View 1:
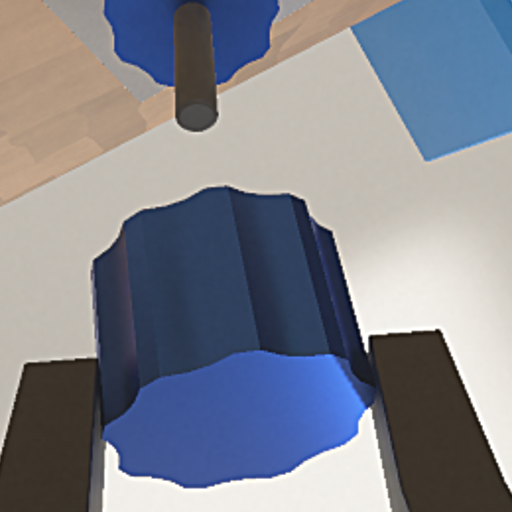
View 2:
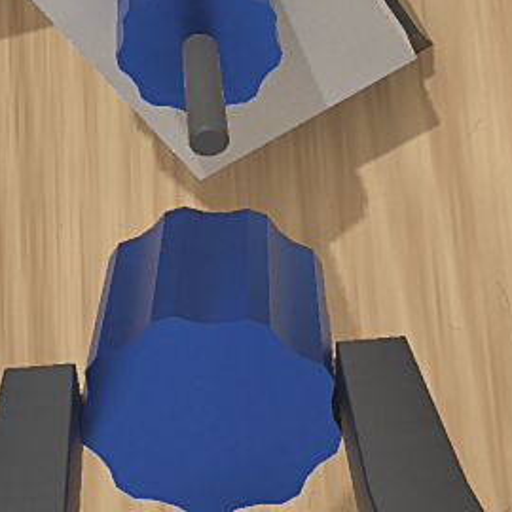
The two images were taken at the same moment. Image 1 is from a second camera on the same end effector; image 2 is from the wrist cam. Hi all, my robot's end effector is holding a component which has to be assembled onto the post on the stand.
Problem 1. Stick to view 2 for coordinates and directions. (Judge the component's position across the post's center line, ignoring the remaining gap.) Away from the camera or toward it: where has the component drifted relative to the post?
Away from it
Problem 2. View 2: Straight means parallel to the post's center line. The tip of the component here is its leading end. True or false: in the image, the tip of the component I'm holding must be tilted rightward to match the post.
False
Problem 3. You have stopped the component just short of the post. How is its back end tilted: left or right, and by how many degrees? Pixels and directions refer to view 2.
Left, 5°
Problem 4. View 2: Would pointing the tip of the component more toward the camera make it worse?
No
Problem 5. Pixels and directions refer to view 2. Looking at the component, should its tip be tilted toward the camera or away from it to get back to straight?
toward
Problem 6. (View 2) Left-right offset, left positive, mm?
1.3 mm
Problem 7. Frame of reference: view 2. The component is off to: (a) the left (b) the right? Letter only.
a
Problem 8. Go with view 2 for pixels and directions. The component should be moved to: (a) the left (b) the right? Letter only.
b
